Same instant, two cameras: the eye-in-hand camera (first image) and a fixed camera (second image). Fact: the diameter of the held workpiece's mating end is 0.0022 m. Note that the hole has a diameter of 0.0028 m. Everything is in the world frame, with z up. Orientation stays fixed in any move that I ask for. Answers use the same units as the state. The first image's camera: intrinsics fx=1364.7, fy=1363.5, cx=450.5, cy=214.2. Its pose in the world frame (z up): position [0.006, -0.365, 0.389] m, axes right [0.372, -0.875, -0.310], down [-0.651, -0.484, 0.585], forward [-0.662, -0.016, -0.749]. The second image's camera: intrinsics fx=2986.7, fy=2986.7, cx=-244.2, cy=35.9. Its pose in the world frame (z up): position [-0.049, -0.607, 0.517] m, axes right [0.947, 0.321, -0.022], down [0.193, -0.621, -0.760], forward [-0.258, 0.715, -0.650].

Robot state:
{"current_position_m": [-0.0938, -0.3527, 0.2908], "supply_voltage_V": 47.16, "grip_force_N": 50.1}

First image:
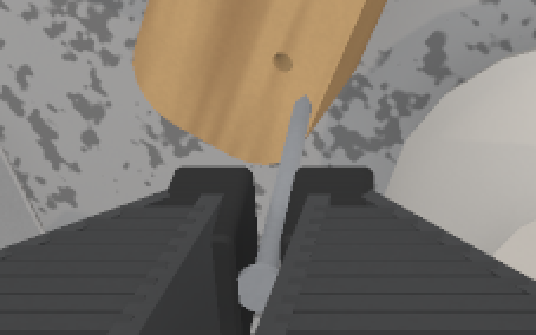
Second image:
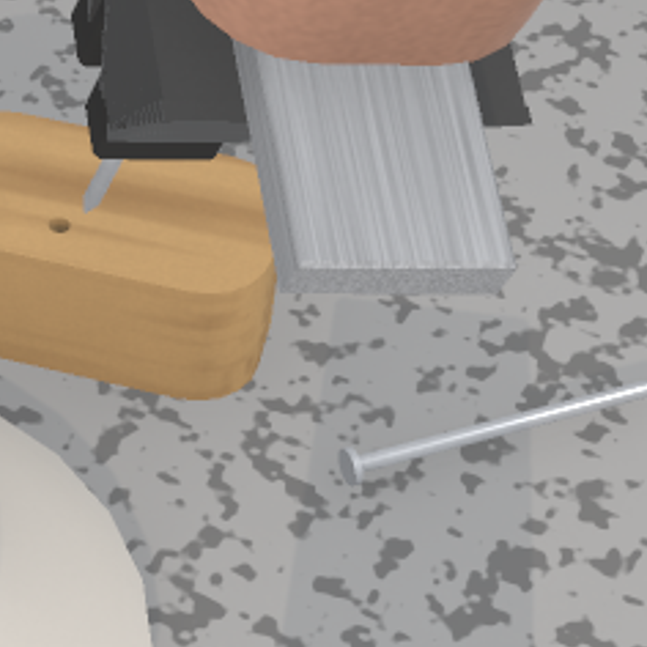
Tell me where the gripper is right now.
[-0.0938, -0.3527, 0.2908]
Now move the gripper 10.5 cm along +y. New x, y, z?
[-0.0938, -0.2477, 0.2908]
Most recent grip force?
50.1 N
